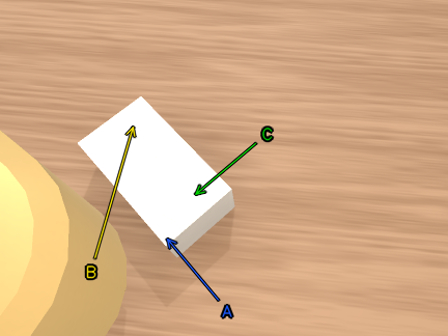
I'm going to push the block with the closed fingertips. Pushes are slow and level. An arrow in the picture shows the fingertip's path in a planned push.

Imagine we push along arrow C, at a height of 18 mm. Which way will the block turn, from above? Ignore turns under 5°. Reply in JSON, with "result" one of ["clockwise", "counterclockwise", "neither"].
{"result": "clockwise"}
